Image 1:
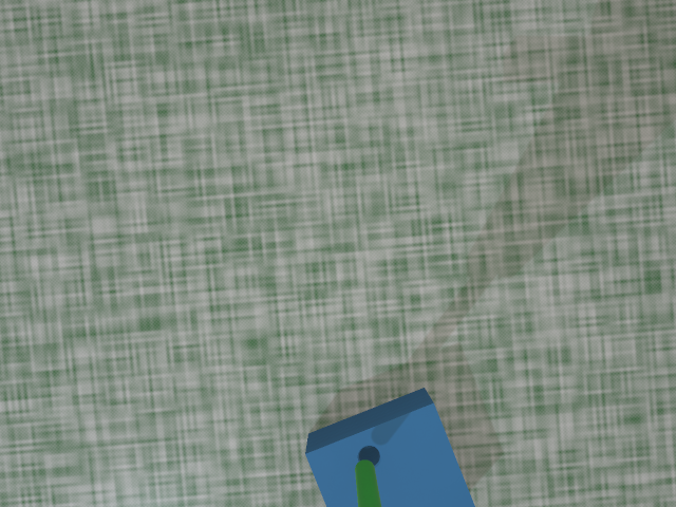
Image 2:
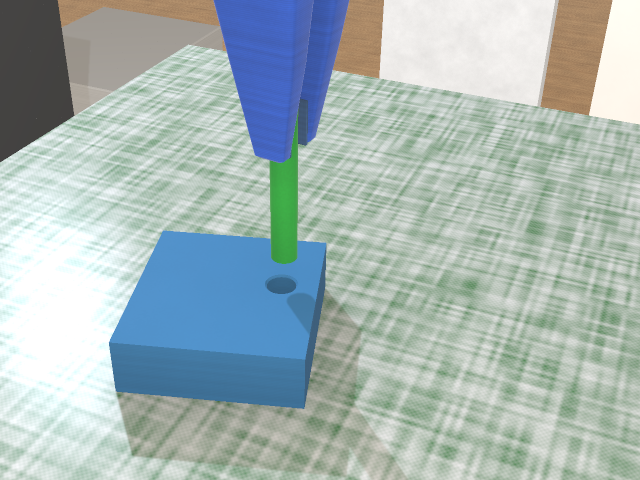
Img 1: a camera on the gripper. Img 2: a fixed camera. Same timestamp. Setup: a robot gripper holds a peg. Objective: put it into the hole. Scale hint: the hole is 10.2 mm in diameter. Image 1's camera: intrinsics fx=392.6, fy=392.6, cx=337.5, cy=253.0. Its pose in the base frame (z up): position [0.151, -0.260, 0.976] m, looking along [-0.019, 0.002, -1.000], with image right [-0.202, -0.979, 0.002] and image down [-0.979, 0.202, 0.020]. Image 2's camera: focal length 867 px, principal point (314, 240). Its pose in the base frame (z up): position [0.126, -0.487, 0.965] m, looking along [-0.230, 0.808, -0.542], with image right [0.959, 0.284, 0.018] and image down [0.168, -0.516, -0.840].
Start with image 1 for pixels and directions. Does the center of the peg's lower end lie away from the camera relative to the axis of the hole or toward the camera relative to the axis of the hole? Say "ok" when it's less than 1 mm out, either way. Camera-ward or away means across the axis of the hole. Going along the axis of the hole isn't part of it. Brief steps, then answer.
Image 1: tip at (364, 469), hole at (369, 456)
Image 2: tip at (284, 256), hole at (281, 284)
Let g be the gap along the axis, d the offset away from image 1's camera, and s the offset to the right in image 1
s ≈ -3.1 mm
In image 1 it looks 4.8 mm out along the axis: 0.48 g + 0.88 d + 0.01 s = 4.8
In image 2 it looks 9.5 mm out along the axis: 0.81 g + 0.22 d - 0.54 s = 9.5
Solving: g = 9.6 mm, d = 0.3 mm
Answer: ok
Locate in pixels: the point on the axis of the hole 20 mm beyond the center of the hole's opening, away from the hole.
(373, 481)
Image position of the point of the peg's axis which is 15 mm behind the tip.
(367, 490)
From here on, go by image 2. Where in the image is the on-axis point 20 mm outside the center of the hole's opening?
(281, 235)
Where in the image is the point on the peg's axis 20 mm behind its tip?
(284, 206)
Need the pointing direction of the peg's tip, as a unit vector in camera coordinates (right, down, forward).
[-0.01, 0.84, 0.55]
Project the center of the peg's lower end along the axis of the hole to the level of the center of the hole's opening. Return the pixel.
(284, 279)
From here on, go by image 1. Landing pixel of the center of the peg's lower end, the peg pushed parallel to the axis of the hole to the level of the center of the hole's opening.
(363, 458)
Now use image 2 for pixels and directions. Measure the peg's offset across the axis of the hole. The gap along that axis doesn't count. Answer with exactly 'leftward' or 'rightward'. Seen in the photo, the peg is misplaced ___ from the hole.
rightward
